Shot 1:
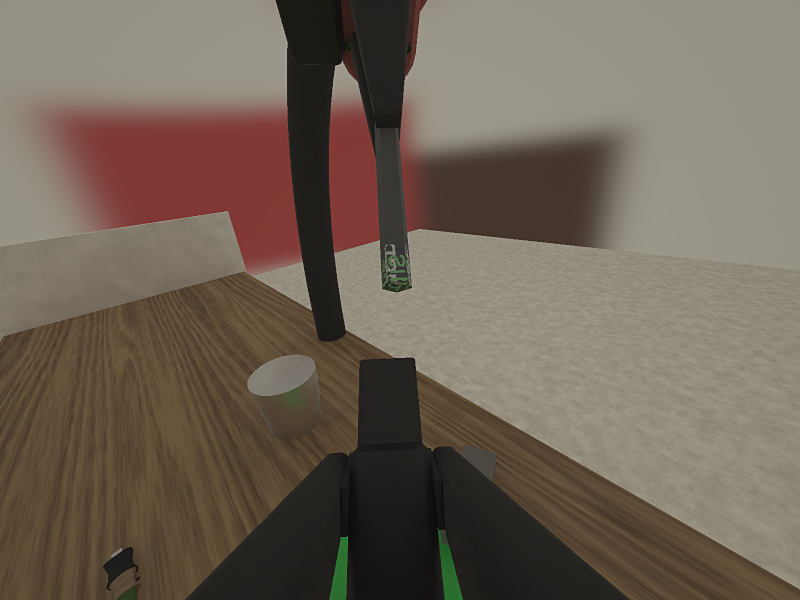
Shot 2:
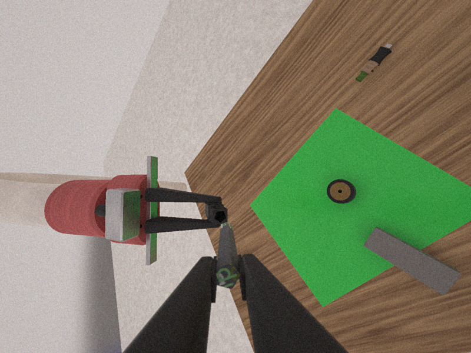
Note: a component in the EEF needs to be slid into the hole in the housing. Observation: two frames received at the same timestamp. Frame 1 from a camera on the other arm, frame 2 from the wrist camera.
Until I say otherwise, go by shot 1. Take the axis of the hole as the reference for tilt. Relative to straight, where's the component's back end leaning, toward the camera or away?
It's leaning toward the camera.
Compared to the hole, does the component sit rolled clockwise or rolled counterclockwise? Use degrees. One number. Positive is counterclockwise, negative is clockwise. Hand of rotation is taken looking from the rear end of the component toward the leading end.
+19
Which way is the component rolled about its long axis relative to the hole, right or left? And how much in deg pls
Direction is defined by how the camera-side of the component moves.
Right, 19 degrees
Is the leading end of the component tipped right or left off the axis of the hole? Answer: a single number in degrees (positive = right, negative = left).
+1
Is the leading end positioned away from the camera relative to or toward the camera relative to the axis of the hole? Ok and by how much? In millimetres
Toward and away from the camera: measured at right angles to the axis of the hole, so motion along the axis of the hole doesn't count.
Toward, 1 mm
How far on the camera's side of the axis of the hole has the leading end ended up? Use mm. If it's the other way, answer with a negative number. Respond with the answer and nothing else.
+1
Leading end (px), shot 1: (397, 286)
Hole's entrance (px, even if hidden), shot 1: (387, 368)
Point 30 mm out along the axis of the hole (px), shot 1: (384, 285)
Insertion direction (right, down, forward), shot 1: [0.06, 0.82, -0.56]
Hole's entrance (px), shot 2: (220, 216)
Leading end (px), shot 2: (226, 228)
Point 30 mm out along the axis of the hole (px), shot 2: (227, 223)
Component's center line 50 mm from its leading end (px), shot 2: (226, 250)
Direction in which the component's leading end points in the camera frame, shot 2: [-0.06, 0.04, 1.00]
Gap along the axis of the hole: 29 mm
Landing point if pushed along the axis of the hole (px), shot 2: (219, 220)
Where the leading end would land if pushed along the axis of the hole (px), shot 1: (402, 366)
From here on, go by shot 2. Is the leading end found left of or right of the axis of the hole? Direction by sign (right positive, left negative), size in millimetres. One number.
-1
